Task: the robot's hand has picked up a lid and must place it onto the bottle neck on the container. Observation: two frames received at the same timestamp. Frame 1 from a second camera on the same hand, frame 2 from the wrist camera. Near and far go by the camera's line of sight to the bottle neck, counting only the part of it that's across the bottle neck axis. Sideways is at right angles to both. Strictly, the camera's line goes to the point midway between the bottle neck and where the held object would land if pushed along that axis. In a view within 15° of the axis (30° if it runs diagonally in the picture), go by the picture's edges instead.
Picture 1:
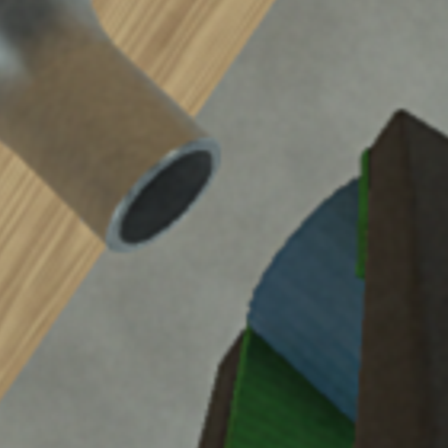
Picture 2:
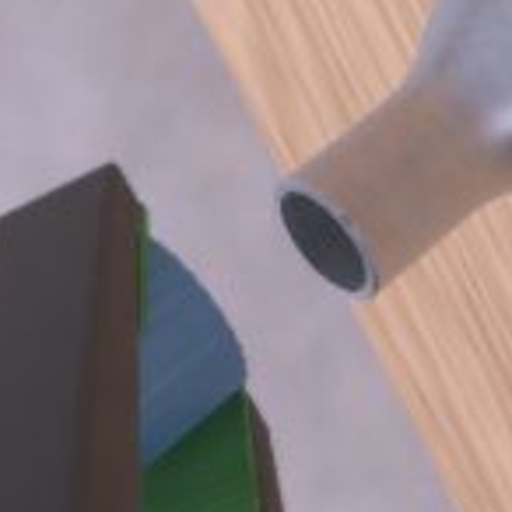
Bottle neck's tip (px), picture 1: (167, 197)
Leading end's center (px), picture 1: (318, 249)
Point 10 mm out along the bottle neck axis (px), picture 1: (240, 268)
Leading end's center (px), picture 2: (179, 305)
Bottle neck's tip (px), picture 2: (322, 242)
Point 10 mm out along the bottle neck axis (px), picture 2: (243, 305)
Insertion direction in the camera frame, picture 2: [0.74, -0.53, 0.42]
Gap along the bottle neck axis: 11 mm
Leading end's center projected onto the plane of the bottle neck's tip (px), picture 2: (262, 240)
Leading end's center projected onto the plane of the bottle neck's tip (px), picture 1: (241, 176)
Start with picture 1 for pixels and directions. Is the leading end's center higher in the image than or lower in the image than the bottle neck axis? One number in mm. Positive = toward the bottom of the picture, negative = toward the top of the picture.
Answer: -6
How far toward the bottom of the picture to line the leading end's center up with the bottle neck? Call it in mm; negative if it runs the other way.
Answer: 6
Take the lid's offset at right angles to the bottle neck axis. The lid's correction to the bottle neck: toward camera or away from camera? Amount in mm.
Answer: Toward camera, 10 mm.
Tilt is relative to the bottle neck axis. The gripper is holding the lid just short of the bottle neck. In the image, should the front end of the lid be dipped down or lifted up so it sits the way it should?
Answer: up
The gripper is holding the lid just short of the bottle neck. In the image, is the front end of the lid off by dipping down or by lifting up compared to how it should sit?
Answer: down
